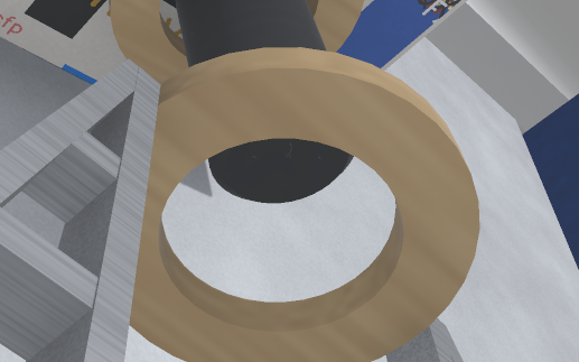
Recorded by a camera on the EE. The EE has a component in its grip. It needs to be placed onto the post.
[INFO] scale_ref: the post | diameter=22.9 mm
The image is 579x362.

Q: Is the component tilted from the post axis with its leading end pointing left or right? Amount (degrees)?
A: right, 6°
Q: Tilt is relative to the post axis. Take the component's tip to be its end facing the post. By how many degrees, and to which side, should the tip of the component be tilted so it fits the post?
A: 6° to the left
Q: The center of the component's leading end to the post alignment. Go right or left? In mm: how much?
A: right, 3.3 mm
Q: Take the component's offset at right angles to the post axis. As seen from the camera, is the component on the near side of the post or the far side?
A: near
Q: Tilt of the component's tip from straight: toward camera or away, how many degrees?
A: Away, 16°
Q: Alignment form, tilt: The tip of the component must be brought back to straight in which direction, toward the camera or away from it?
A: The tip must be brought back 16° toward the camera.
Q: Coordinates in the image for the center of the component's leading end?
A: (277, 214)
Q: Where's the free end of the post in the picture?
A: (287, 161)
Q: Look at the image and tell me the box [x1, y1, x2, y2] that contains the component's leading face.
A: [92, 47, 468, 348]
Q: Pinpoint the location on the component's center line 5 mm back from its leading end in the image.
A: (279, 239)
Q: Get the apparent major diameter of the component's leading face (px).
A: 376 px
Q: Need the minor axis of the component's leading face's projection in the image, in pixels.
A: 301 px
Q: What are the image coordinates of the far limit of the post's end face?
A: (297, 199)
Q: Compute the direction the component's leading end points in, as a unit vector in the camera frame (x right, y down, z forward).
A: [0.04, -0.49, 0.87]
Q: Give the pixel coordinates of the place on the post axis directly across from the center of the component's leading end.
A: (314, 250)
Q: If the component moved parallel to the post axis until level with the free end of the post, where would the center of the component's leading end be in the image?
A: (252, 124)
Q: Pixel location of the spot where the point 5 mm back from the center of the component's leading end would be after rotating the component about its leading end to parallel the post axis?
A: (286, 245)
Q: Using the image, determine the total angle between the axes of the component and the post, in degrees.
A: 17°
